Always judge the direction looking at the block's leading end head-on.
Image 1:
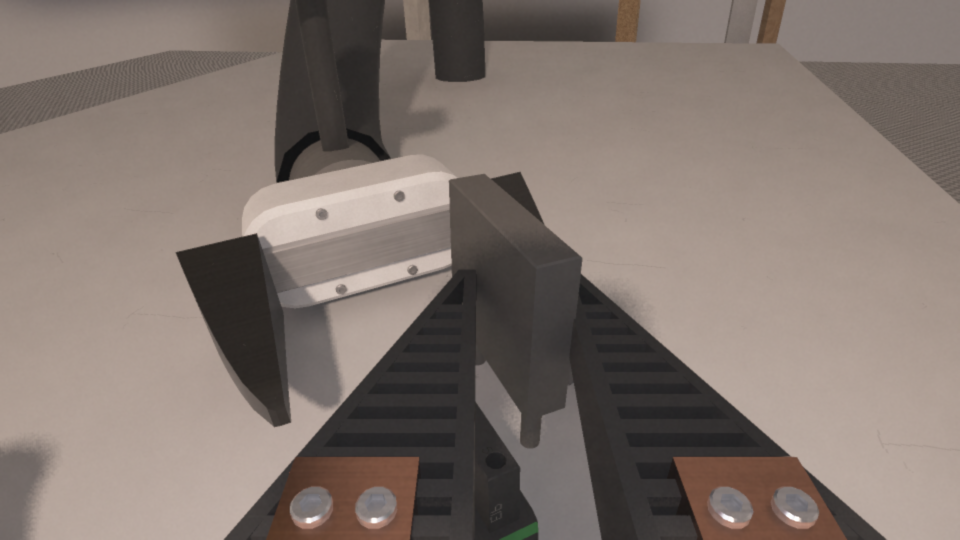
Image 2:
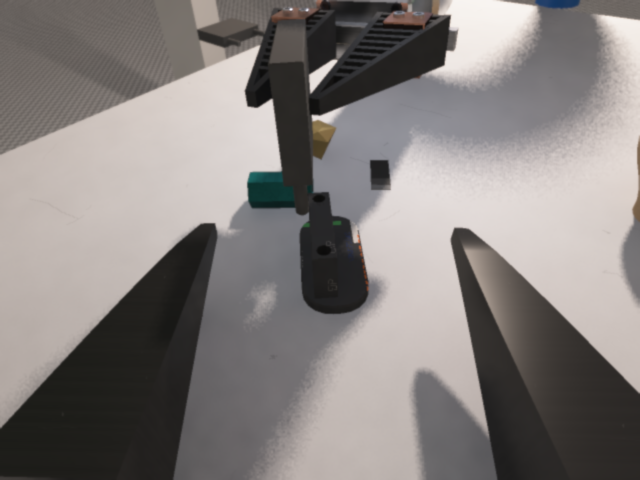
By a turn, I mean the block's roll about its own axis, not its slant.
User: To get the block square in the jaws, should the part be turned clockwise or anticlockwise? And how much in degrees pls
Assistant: 24° anticlockwise
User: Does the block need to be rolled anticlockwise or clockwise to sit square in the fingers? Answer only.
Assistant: Anticlockwise
